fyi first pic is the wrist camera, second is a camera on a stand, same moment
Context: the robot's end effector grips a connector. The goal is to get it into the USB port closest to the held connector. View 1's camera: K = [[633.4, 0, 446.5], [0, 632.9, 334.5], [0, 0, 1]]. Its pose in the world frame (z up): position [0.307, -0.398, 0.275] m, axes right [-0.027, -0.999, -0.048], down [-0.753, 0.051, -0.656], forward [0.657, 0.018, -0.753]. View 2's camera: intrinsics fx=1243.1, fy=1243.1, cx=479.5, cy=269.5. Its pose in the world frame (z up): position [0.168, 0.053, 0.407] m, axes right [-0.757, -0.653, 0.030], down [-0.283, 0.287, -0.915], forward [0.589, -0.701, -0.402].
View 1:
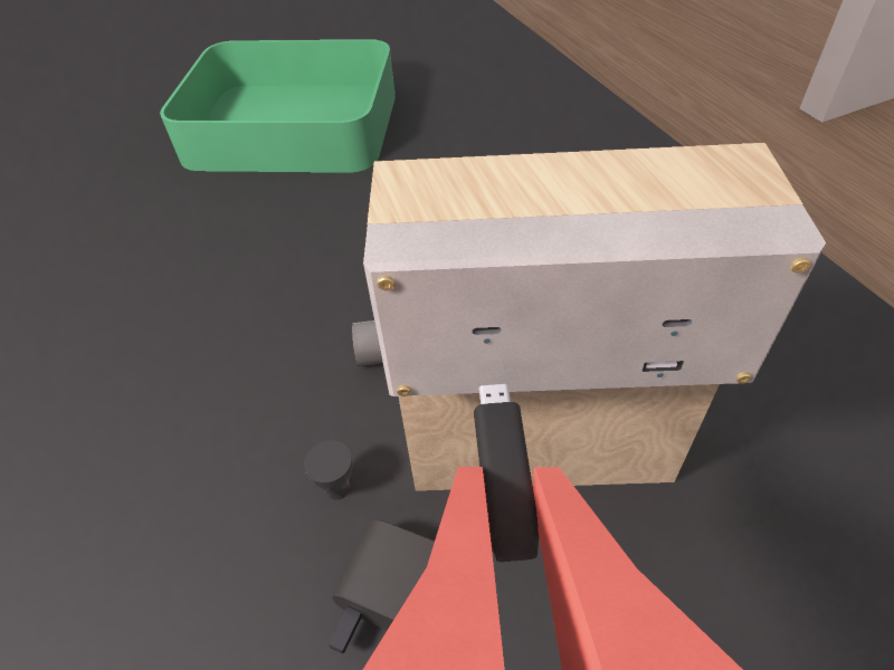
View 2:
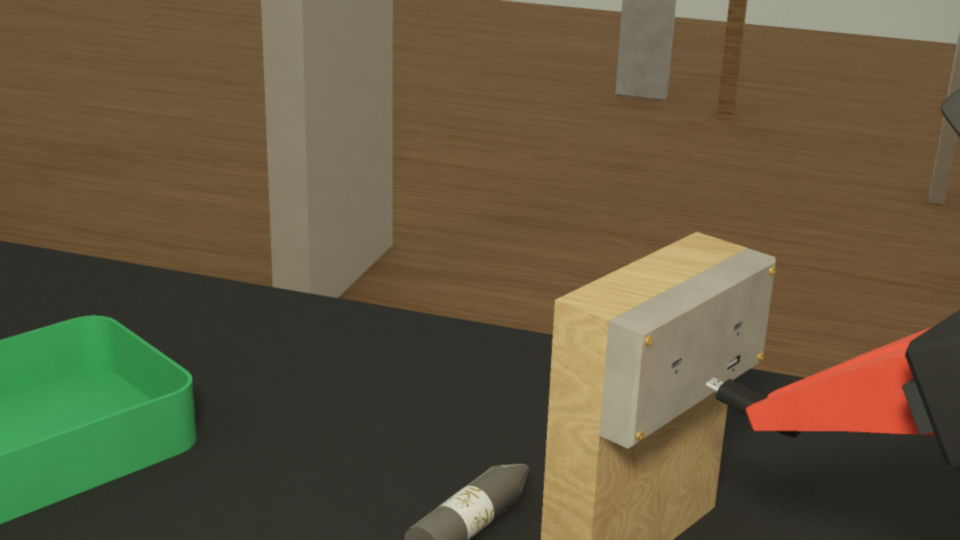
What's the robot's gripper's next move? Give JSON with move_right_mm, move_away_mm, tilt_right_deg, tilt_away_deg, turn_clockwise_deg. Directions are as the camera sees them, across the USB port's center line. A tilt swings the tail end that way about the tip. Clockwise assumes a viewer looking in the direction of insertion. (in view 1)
{"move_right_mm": -0.7, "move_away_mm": -3.4, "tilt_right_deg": -3, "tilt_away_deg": -9, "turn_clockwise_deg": -2}
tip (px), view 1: (493, 386)
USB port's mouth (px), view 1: (486, 330)
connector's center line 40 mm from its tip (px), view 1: (513, 528)
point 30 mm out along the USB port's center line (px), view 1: (492, 415)
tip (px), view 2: (709, 381)
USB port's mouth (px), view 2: (676, 363)
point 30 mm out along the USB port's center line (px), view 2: (731, 385)
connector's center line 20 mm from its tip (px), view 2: (747, 401)
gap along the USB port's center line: 18 mm
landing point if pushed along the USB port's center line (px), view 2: (677, 368)
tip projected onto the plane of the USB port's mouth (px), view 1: (489, 338)

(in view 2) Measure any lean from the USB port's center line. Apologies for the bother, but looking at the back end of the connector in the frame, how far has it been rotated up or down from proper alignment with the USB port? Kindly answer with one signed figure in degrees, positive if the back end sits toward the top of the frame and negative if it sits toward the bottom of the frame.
-6°

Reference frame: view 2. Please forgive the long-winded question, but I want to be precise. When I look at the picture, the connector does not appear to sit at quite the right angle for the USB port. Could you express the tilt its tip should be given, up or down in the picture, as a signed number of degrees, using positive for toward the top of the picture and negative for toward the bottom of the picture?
-6°
